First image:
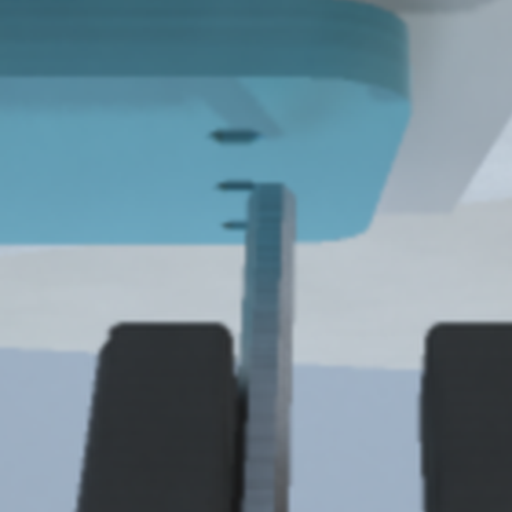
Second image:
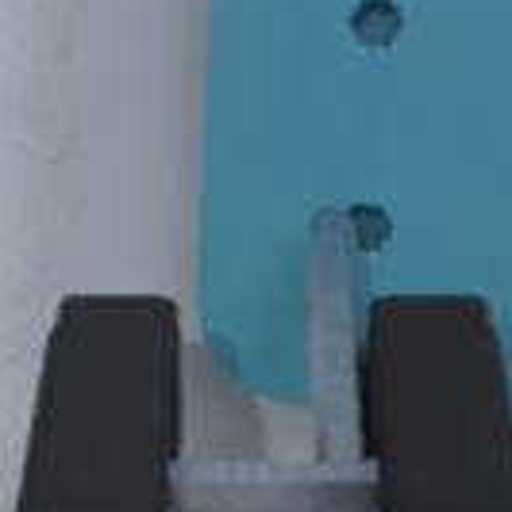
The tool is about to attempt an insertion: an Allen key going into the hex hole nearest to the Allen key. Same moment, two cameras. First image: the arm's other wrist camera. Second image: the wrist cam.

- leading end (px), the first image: (272, 194)
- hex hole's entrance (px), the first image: (235, 136)
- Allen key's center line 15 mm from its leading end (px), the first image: (266, 346)
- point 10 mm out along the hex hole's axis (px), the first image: (234, 252)
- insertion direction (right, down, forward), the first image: [-0.01, -0.95, 0.32]
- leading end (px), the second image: (331, 223)
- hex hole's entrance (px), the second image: (365, 229)
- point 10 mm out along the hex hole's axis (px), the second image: (370, 246)
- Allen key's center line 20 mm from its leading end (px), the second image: (339, 368)
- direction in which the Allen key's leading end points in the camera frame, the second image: [0.00, -0.38, 0.93]
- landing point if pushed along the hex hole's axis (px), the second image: (330, 215)
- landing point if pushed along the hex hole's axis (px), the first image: (272, 140)
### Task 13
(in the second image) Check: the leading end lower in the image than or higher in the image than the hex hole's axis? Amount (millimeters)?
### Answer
1 mm higher
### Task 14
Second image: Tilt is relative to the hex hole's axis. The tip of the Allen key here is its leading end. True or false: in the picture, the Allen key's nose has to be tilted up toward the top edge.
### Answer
False
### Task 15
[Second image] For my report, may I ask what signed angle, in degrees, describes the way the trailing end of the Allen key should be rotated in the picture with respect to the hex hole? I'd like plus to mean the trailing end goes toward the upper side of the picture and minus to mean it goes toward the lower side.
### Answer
+25°
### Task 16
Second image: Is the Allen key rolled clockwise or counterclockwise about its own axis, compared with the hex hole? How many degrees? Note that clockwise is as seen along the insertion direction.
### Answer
3° counterclockwise
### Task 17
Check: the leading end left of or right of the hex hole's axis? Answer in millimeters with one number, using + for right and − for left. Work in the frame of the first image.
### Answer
3
